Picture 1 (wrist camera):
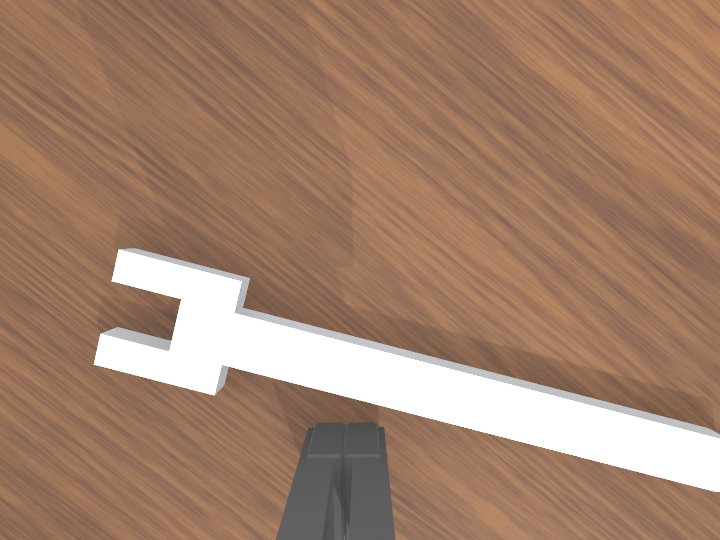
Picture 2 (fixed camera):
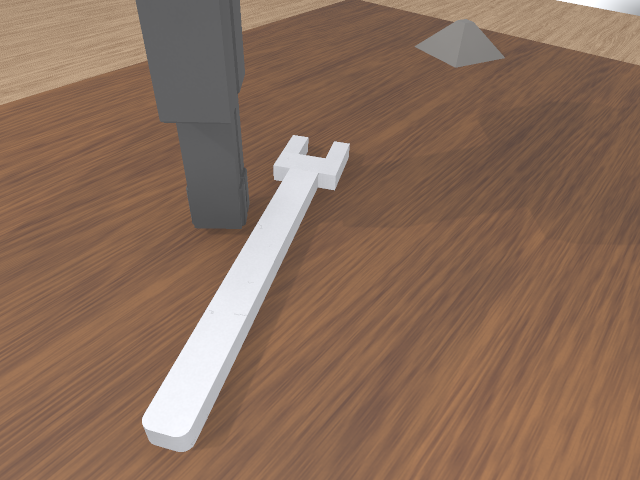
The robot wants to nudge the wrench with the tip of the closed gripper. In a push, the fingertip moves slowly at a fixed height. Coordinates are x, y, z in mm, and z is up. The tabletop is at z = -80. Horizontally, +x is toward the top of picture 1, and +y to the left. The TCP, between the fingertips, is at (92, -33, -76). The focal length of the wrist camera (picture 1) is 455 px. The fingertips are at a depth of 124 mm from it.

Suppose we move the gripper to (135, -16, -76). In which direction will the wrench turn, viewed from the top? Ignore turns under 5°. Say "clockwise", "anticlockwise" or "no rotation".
clockwise

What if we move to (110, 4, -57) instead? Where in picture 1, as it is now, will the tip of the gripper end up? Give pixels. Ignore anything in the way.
(184, 429)

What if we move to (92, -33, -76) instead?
(346, 462)
